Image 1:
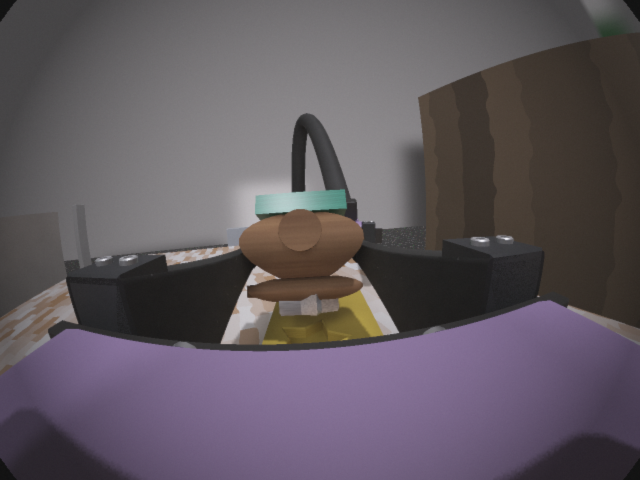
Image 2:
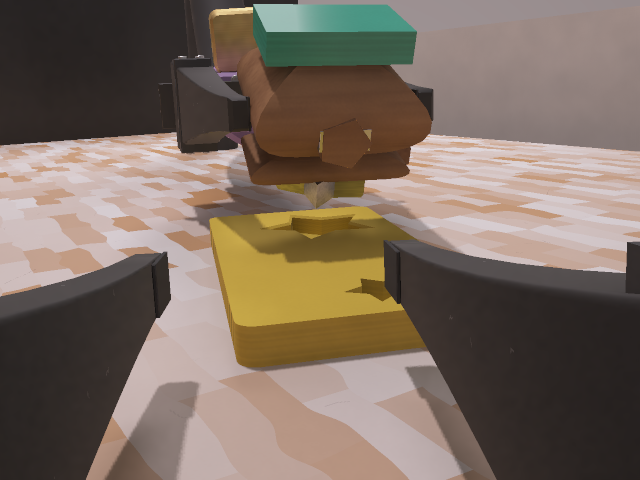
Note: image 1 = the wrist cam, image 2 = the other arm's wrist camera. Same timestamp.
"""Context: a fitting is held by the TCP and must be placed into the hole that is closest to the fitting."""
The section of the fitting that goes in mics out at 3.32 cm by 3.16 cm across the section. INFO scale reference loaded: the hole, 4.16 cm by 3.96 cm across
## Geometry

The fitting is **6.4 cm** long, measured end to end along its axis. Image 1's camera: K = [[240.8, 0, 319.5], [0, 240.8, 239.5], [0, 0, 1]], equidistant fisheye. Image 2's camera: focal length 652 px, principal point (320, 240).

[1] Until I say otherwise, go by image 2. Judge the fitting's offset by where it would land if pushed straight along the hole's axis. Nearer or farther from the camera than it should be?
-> nearer
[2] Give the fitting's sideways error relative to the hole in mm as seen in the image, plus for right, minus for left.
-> +2 mm
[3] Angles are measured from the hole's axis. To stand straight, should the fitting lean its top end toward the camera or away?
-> away
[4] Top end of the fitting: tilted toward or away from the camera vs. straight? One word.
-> toward
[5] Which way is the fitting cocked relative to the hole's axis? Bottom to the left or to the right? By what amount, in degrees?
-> left, 5°
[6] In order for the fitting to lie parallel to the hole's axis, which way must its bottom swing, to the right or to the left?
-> right
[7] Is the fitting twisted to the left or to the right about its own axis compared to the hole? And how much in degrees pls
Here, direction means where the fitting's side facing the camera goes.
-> 0°
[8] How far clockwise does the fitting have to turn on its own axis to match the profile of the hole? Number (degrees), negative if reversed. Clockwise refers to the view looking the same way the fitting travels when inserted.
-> 0
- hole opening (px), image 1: (311, 337)
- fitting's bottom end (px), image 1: (307, 312)
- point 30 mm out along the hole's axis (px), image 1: (308, 289)
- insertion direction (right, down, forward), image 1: [0.04, 0.99, 0.16]
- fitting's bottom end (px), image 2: (320, 186)
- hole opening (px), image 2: (318, 224)
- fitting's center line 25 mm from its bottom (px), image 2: (324, 126)
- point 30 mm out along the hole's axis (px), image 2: (315, 147)
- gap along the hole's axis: 15 mm
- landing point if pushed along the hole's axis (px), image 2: (322, 225)
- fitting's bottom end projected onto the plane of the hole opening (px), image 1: (309, 335)
